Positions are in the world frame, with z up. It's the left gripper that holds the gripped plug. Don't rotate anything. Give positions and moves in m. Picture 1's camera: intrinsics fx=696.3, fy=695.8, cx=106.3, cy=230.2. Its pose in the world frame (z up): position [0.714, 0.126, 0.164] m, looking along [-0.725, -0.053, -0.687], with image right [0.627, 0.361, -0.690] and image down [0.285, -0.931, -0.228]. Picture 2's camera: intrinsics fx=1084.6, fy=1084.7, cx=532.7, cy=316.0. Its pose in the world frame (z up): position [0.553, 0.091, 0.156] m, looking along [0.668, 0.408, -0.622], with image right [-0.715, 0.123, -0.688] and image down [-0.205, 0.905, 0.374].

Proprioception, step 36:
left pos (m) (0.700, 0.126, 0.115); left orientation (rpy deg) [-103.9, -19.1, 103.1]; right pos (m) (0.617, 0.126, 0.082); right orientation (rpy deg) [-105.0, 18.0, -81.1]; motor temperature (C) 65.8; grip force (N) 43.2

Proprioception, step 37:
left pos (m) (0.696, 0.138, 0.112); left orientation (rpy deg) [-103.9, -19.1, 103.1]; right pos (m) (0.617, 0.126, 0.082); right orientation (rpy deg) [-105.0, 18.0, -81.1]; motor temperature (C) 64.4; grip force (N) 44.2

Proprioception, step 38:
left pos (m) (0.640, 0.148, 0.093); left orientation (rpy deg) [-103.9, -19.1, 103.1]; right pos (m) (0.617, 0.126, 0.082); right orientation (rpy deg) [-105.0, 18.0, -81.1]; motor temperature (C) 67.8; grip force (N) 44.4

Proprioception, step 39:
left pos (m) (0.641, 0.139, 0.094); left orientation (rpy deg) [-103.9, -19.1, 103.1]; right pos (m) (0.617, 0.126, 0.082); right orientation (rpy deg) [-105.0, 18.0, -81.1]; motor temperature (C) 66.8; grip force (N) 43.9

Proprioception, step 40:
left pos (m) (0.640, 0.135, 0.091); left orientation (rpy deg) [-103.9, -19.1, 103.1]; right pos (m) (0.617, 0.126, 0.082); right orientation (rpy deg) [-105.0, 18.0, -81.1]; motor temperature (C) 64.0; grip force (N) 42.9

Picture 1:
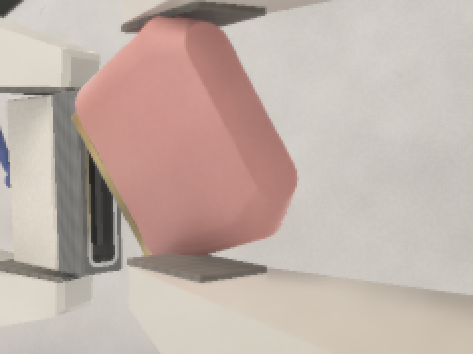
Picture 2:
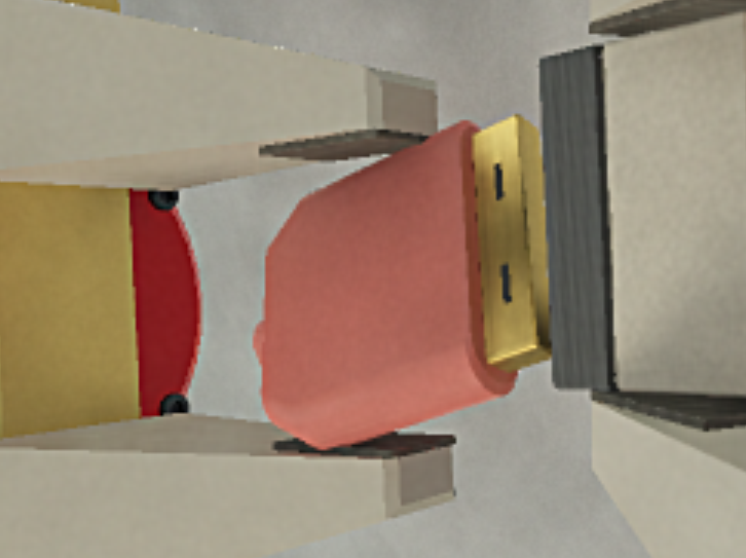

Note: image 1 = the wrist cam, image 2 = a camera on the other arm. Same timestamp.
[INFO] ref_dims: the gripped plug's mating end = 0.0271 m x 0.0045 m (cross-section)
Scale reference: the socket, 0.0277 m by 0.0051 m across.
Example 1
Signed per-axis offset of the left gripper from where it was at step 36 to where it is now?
(-0.060, 0.009, -0.024)
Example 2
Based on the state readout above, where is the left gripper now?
(0.640, 0.135, 0.091)
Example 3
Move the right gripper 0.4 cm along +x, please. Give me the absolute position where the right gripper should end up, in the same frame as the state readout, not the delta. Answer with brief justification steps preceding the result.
Now at (0.617, 0.126, 0.082)
Move by (0.004, 0.000, 0.000)
x: 0.617 + 0.004 = 0.621
y: 0.126 + 0.000 = 0.126
z: 0.082 + 0.000 = 0.082
Answer: (0.621, 0.126, 0.082)
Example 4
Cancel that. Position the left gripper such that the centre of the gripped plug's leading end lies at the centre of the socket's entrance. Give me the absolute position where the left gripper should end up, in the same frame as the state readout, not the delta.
(0.635, 0.134, 0.091)
